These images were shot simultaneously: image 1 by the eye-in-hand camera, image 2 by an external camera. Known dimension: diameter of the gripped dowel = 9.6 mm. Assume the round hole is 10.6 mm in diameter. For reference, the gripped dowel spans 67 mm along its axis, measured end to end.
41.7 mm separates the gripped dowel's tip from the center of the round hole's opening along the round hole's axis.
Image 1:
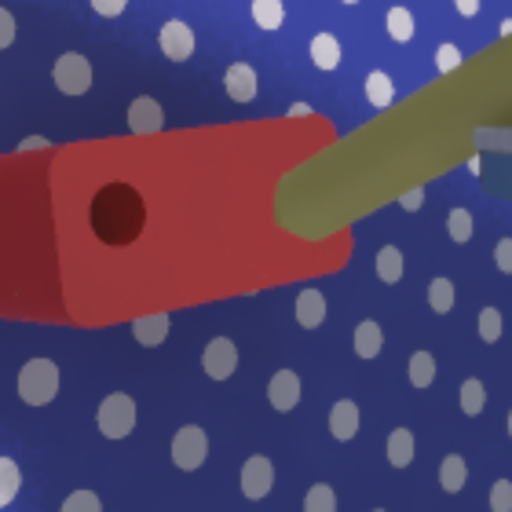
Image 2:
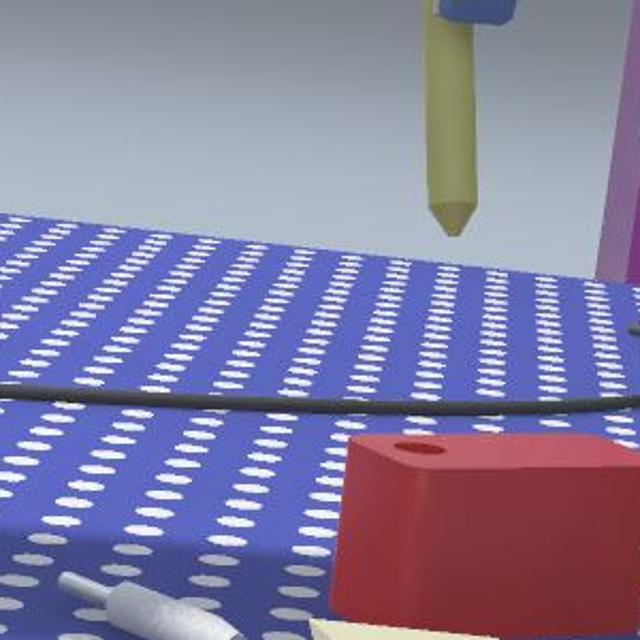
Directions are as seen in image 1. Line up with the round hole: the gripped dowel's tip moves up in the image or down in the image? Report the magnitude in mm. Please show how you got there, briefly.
Leading end at (280, 219), round hole at (118, 214)
Gap along the axis ≈ 41.7 mm
Pushed straight in, it lands at (121, 225)
Its miss has a component of 11.4 px down in the image
Scale that way ≈ 6.23 px/mm
Offset = 11.4 / 6.23 = 1.8 mm
=> 1.8 mm up
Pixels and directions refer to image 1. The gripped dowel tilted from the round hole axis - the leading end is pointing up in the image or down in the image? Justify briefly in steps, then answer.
Leading end at (280, 219)
30 mm back along its center line: (429, 133)
If it were straight, that would be at (447, 213)
The difference has a component of 81.3 px up in the image
At about 8.93 px/mm, that's 81.3 / 8.93 = 9.1 mm
Its back end leans asin(9.1 / 30) = 18° that way, so its leading end points down in the image
=> down
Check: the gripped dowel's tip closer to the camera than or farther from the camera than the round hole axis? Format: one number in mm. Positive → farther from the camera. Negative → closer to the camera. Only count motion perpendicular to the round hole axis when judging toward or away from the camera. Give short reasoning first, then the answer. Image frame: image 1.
Image 1: leading end at (280, 219), round hole at (118, 214)
Image 2: leading end at (453, 236), round hole at (420, 448)
Let g be the gap along the axis, d the offset away from image 1's camera, and s the offset downward in image 1
s ≈ 1.8 mm
In image 1 it looks 21.5 mm out along the axis: 0.5 g + 0.86 d - 0.01 s = 21.5
In image 2 it looks 40.6 mm out along the axis: 0.98 g + 0.09 d - 0.17 s = 40.6
Solving: g = 41.7 mm, d = 0.8 mm
=> 0.8
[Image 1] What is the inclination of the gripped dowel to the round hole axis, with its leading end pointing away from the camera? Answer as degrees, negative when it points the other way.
1
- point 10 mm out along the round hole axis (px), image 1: (150, 212)
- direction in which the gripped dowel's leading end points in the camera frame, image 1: [-0.53, 0.44, 0.72]
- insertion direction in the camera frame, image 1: [-0.59, 0.15, 0.80]
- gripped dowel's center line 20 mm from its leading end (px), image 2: (450, 130)
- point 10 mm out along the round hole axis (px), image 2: (426, 397)
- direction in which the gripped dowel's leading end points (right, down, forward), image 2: [0.03, 1.00, 0.04]
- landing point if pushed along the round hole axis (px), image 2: (427, 450)
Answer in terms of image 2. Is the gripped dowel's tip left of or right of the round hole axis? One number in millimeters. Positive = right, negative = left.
1.4
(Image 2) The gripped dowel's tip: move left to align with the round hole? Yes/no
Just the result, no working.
yes
